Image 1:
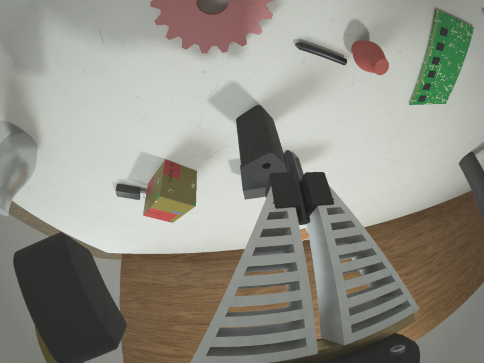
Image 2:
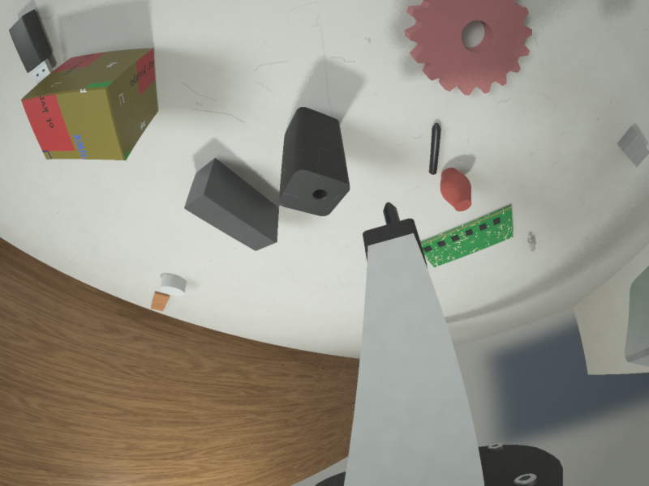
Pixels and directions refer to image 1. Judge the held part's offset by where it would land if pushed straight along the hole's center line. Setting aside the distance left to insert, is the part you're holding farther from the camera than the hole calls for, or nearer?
Nearer

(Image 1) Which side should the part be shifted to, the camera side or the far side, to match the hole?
The far side, 21 mm.

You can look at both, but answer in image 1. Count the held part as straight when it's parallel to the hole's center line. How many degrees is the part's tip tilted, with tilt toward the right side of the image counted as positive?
2°

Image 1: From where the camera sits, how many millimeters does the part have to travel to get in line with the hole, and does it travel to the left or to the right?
13 mm, to the left

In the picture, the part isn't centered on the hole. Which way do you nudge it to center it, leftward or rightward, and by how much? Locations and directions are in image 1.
Leftward, 13 mm

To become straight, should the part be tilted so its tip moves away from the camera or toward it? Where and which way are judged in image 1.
It should be tilted so its tip moves toward the camera.

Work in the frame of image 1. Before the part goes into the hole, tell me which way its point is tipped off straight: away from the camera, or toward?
Away

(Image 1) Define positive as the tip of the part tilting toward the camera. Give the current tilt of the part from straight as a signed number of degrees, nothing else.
-2
